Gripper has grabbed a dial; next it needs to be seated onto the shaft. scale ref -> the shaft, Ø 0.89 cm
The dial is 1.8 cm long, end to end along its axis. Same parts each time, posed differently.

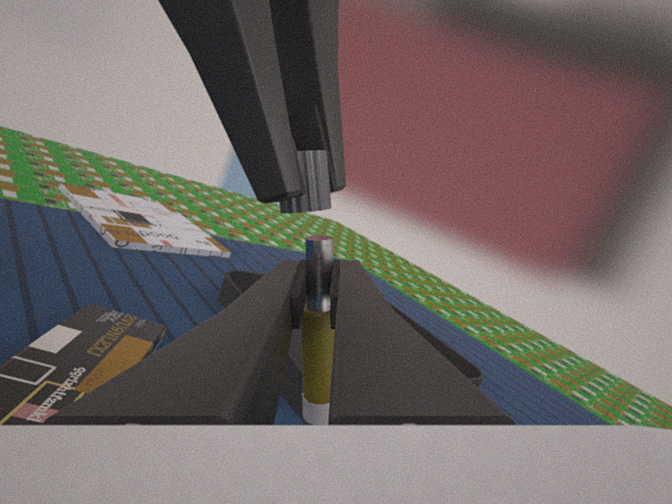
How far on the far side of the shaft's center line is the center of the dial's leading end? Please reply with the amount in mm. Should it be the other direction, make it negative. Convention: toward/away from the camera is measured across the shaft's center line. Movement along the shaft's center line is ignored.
-2.7
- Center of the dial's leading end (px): (306, 210)
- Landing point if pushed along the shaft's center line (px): (306, 239)

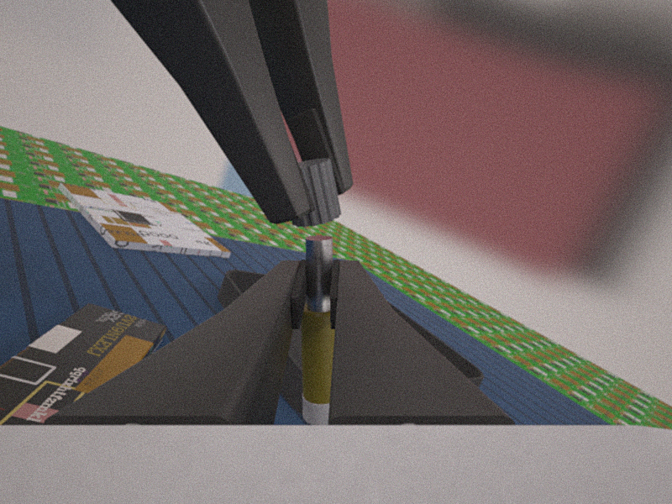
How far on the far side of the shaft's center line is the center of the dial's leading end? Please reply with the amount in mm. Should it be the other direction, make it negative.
-1.2
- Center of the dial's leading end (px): (316, 218)
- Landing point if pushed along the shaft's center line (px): (317, 238)

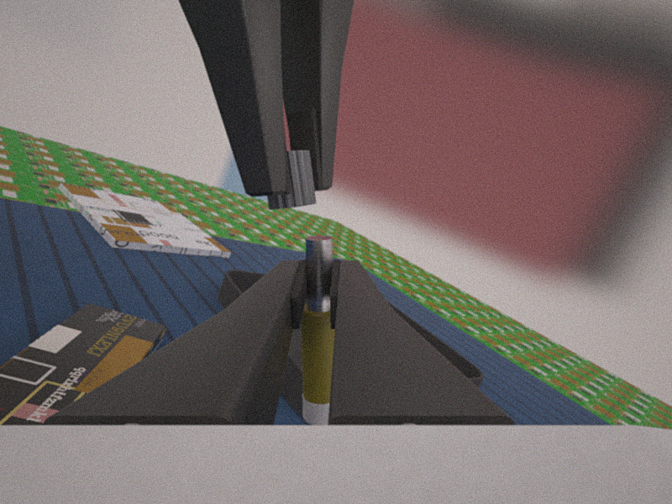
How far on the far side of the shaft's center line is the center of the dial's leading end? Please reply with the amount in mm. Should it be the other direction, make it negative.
7.9
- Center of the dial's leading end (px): (292, 206)
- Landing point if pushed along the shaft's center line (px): (293, 234)
